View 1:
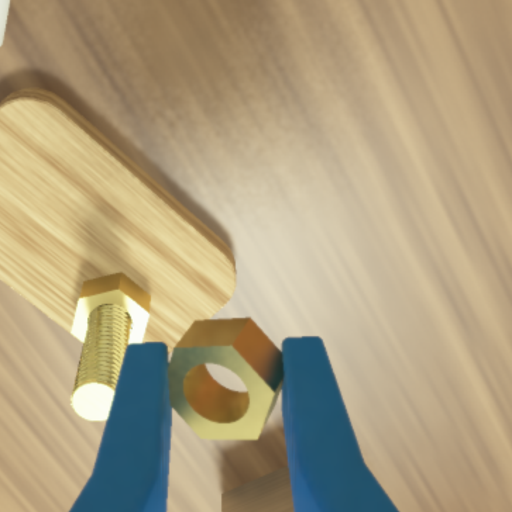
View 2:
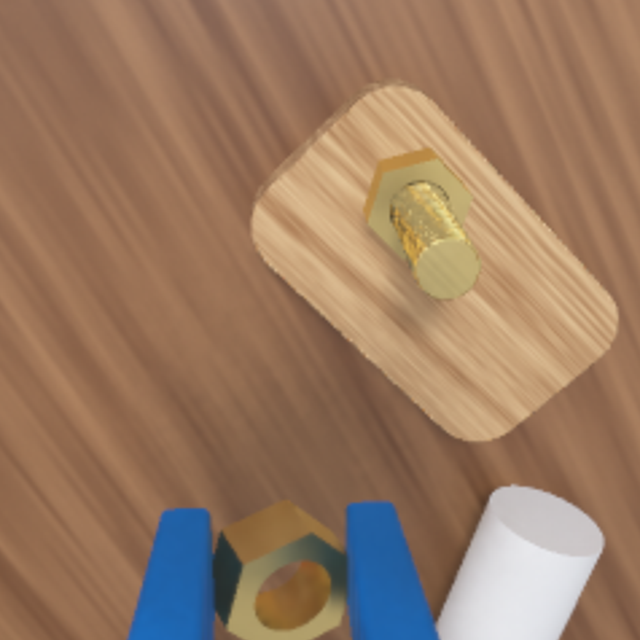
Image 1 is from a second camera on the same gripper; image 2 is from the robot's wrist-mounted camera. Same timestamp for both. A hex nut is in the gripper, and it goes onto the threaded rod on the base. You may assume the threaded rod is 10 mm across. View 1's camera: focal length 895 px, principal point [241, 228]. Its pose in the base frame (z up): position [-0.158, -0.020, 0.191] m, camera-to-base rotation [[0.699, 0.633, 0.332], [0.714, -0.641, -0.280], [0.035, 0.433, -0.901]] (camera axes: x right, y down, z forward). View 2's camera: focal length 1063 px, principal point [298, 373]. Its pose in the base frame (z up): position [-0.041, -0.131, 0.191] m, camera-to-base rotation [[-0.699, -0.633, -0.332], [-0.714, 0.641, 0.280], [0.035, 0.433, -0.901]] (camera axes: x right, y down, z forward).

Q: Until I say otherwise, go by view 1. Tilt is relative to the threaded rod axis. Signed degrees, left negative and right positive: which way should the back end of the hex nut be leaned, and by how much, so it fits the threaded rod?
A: +21°

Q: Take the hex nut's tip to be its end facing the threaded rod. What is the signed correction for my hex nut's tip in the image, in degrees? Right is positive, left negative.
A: -21°

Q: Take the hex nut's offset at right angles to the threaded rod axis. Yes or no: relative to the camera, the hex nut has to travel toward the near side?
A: No
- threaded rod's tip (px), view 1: [95, 402]
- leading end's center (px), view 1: [235, 363]
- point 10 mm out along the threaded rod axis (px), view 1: [89, 434]
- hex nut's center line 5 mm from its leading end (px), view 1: [224, 380]
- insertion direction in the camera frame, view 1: [-0.04, -0.43, 0.90]
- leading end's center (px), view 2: [267, 559]
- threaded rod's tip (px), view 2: [448, 270]
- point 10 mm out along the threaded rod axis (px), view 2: [459, 295]
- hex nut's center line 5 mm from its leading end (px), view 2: [282, 580]
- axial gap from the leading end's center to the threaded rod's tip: 2.99 cm
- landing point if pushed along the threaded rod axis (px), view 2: [266, 446]
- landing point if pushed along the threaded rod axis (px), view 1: [230, 271]
